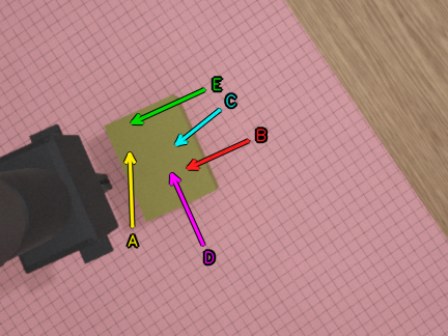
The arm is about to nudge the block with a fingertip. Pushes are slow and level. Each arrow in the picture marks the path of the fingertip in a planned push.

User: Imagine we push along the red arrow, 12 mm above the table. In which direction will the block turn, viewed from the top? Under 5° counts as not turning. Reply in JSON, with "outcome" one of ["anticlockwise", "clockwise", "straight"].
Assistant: {"outcome": "clockwise"}
